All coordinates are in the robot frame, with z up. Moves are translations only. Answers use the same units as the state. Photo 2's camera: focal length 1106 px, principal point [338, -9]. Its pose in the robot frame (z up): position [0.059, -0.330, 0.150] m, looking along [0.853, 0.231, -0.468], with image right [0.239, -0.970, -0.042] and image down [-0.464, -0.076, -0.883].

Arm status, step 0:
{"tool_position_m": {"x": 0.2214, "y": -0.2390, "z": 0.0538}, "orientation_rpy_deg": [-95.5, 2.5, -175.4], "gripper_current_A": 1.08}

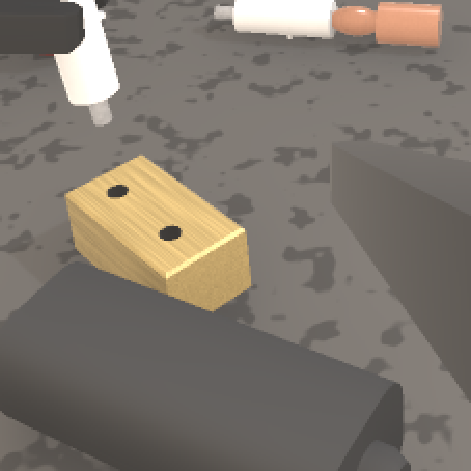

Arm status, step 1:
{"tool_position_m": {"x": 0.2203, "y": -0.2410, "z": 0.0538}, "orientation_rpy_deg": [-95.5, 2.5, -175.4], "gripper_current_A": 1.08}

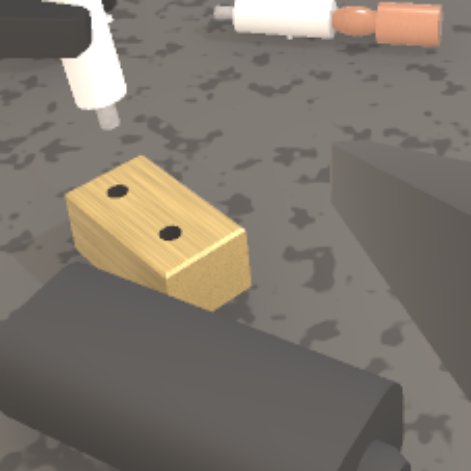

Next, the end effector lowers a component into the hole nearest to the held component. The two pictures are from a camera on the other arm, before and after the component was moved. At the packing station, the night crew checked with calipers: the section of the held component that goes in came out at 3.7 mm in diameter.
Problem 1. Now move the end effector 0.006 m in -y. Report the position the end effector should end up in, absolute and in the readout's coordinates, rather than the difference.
{"x": 0.2203, "y": -0.2470, "z": 0.0538}

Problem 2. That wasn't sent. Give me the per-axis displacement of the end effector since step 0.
{"x": -0.0011, "y": -0.0020, "z": 0.0000}
